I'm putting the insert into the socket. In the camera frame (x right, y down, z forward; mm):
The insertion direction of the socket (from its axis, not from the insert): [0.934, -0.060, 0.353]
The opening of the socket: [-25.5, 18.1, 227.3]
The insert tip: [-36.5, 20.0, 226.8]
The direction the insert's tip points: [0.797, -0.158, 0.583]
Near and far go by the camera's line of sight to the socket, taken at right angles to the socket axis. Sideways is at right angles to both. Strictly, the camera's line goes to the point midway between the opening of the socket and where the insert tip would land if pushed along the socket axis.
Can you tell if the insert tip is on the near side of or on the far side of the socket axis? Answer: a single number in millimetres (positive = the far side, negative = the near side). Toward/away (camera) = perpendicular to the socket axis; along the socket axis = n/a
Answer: 3.5

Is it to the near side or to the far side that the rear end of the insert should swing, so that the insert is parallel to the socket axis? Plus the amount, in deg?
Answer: 15° to the far side

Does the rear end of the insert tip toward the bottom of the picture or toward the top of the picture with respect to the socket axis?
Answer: down

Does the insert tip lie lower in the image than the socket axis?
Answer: yes
